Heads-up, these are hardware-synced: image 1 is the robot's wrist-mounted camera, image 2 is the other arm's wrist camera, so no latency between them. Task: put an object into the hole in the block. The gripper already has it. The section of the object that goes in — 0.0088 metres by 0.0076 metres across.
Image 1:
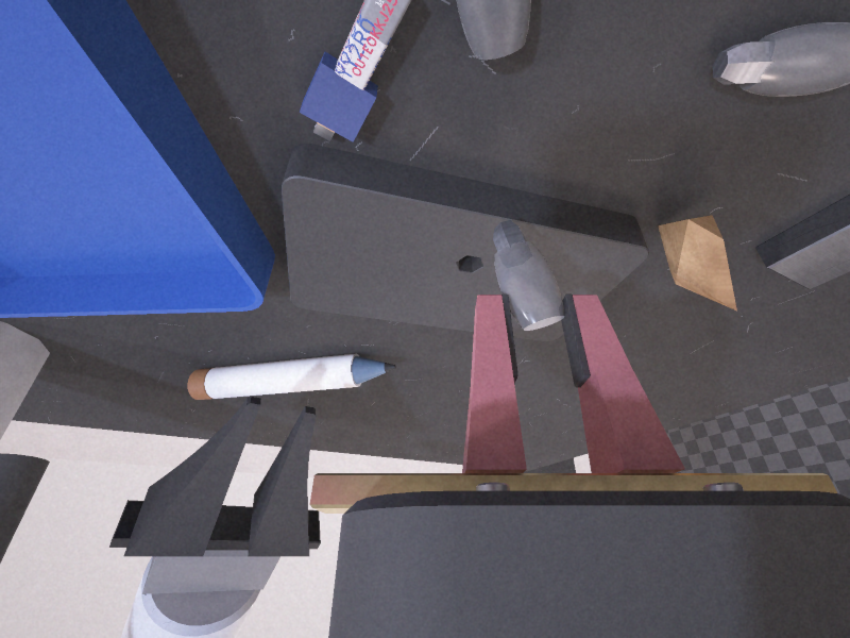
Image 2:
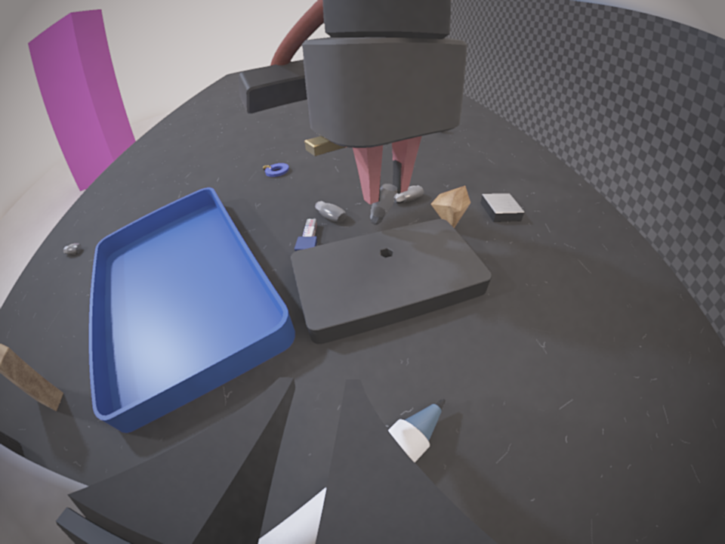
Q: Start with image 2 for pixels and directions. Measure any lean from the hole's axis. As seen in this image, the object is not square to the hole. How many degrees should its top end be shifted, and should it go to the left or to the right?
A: 20 degrees, to the left

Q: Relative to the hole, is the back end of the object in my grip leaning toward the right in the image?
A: Yes

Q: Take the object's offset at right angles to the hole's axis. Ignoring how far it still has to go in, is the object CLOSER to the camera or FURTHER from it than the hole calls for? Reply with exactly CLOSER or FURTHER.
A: FURTHER

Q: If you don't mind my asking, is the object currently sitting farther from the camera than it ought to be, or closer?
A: farther

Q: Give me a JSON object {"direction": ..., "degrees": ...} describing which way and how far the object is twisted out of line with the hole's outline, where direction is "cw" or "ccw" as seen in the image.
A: {"direction": "ccw", "degrees": 15}

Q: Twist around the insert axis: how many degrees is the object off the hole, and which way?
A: 15°, counterclockwise

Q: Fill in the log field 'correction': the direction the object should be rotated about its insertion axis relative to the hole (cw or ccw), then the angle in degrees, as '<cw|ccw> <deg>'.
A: cw 15

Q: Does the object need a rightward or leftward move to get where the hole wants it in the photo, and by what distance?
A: Rightward, 8.3 mm
